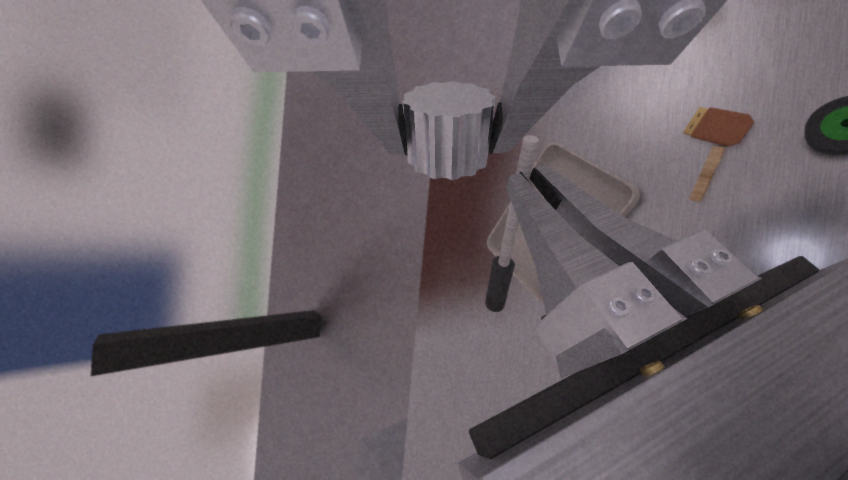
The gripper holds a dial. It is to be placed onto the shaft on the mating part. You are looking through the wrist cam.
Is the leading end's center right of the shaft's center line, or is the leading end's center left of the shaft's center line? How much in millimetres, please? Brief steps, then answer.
Leading end at [447, 156], shaft at [530, 138]
Gap along the axis ≈ 0.2 mm
Pushed straight on, it lands at [447, 157]
Its miss has a component of 80.2 px left
Scale that way ≈ 2.9 px/mm
Offset = 80.2 / 2.9 = 27.7 mm
Answer: Left, 27.7 mm
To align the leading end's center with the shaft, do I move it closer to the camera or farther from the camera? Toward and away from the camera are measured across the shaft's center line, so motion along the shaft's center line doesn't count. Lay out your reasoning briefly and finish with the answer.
Leading end at [447, 156], shaft at [530, 138]
Gap along the axis ≈ 0.2 mm
Pushed straight on, it lands at [447, 157]
Its miss has a component of 24.9 px closer to the camera
Scale that way ≈ 1.42 px/mm
Offset = 24.9 / 1.42 = 17.5 mm
Answer: Farther
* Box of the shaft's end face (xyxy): [523, 135, 538, 142]
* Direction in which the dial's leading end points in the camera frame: [0.02, 0.72, 0.69]
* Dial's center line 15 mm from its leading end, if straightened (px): [448, 112]
